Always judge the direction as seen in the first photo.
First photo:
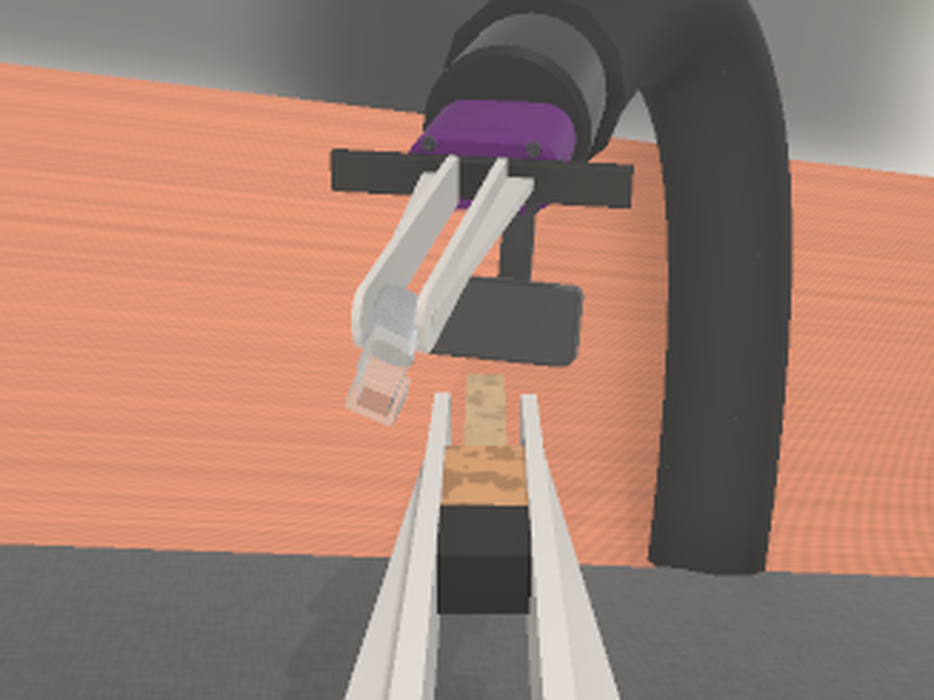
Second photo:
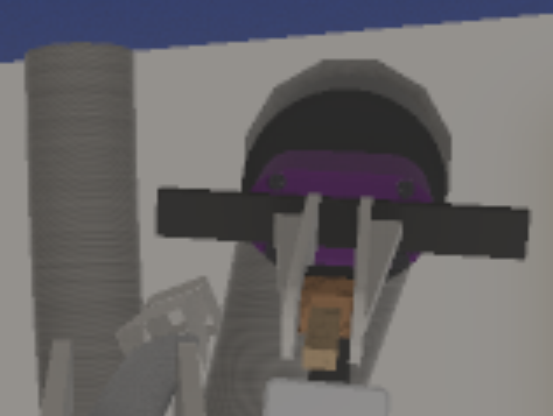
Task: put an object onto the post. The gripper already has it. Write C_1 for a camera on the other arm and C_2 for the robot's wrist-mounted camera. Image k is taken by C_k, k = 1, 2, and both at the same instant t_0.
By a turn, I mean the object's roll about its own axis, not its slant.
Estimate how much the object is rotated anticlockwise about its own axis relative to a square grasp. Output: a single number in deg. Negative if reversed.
-24
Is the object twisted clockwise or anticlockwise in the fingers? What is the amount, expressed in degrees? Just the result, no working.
clockwise, 24°
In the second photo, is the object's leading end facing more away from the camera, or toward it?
away
